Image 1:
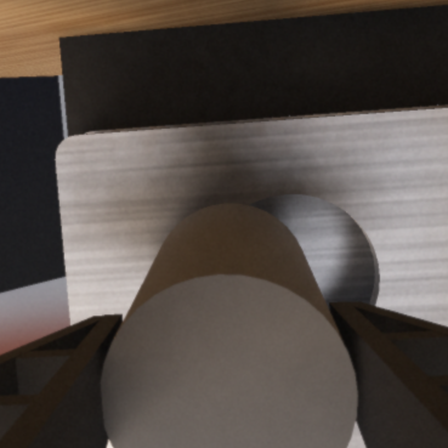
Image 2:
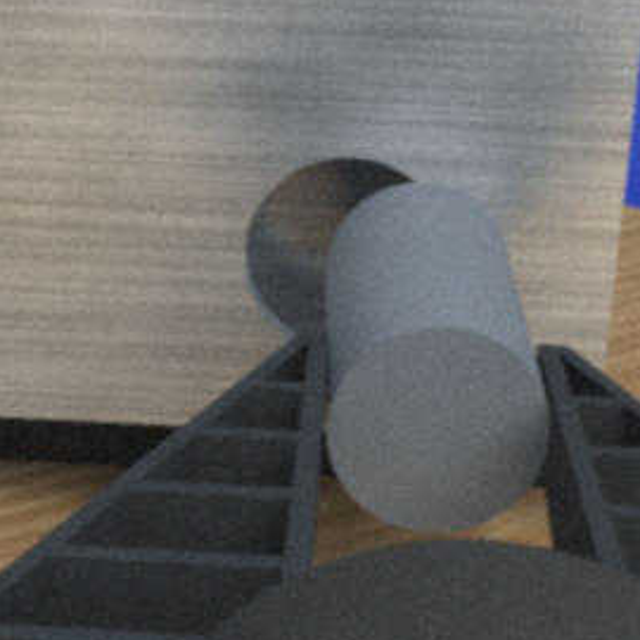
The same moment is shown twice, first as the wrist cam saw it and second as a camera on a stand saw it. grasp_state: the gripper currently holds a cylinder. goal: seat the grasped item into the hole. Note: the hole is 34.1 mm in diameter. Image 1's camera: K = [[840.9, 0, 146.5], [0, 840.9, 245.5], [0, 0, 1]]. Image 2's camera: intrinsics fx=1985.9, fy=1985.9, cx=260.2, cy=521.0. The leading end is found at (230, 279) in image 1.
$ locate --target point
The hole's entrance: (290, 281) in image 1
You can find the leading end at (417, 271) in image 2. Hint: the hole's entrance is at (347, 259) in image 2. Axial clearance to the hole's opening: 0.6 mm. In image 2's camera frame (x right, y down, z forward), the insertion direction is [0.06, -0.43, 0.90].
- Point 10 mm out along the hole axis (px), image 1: (295, 293)
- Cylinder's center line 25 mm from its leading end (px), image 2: (424, 323)
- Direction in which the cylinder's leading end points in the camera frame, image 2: [0.03, -0.43, 0.90]
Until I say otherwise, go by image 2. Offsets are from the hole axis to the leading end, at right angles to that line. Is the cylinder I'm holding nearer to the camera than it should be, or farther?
It's farther than it should be.
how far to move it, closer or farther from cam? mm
closer, 2 mm
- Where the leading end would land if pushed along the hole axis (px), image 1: (230, 278)
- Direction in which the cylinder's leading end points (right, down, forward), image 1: [0.10, -0.17, 0.98]
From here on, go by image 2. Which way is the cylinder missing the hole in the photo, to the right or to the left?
It's missing it to the right.
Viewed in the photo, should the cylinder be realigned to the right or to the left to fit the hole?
Left
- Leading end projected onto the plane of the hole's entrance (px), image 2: (417, 269)
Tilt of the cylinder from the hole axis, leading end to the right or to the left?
Left
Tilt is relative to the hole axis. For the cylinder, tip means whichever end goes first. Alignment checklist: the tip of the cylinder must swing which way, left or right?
right
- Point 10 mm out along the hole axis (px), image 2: (346, 279)
